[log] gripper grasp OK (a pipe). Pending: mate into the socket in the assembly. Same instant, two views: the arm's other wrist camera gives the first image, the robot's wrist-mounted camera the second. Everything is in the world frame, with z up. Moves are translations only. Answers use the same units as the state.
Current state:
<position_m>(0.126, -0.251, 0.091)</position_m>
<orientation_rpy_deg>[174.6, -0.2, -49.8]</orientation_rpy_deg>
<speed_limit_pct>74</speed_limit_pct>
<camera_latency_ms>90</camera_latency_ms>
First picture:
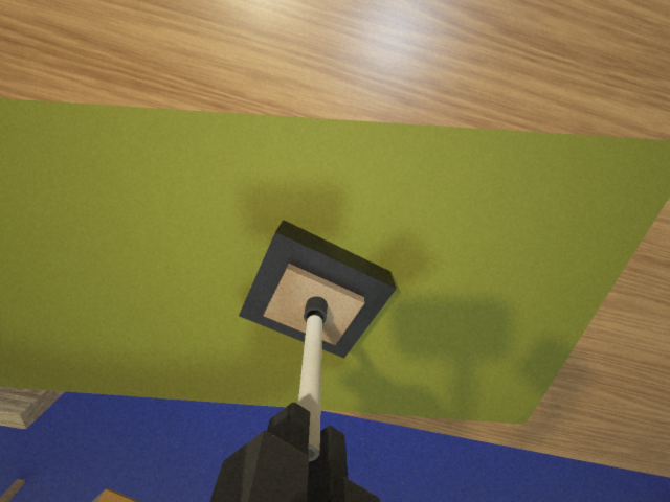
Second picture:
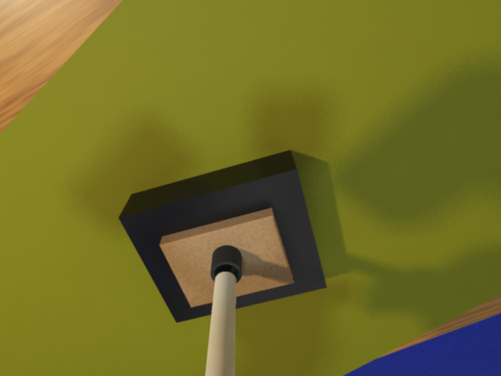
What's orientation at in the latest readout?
[174.6, -0.2, -49.8]
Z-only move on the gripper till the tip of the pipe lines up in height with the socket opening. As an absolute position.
(0.126, -0.251, 0.086)
